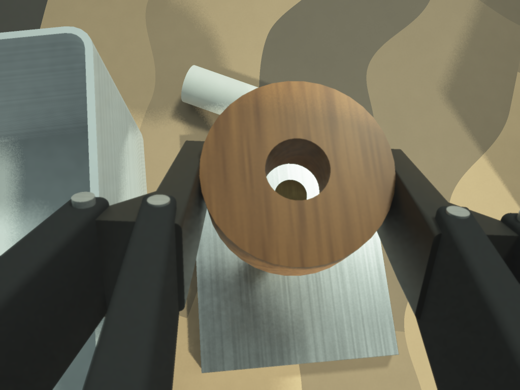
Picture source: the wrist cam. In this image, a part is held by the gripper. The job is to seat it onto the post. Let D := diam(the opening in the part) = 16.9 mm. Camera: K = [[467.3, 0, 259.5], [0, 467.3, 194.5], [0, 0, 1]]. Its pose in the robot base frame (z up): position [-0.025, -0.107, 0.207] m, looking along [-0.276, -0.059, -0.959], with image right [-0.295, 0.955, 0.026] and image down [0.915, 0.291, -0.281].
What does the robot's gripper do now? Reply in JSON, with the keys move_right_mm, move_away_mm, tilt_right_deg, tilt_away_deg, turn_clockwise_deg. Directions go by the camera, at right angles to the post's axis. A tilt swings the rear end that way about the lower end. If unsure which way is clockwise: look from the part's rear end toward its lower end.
{"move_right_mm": 0.4, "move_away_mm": 1.0, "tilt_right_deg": 0, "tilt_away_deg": 0, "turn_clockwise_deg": 0}

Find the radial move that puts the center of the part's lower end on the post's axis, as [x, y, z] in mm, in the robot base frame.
[-1.0, 0.4, 0.0]

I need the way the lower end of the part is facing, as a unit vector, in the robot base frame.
[-0.01, 0.00, -1.00]

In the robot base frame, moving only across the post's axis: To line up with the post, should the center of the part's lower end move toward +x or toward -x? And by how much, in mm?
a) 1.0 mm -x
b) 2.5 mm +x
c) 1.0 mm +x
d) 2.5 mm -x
a

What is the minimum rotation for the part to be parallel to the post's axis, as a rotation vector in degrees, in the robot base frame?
[0, 0, 0]

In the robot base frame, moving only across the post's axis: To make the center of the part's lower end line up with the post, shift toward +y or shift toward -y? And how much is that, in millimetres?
+y, 0.4 mm

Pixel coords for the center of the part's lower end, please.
(290, 190)

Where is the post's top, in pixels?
(290, 195)

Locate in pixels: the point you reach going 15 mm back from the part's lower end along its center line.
(296, 174)

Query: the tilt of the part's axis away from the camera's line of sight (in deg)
17 deg

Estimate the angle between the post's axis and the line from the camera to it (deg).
17 deg

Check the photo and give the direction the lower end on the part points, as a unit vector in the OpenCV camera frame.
[-0.03, 0.27, 0.96]

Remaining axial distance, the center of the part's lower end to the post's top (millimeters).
7.8 mm

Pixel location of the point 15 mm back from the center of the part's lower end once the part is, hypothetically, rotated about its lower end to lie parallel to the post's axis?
(295, 174)

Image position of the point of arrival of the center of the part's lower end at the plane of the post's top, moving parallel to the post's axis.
(288, 197)

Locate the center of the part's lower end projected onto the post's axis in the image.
(293, 187)

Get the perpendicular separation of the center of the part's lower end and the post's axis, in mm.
1.1 mm
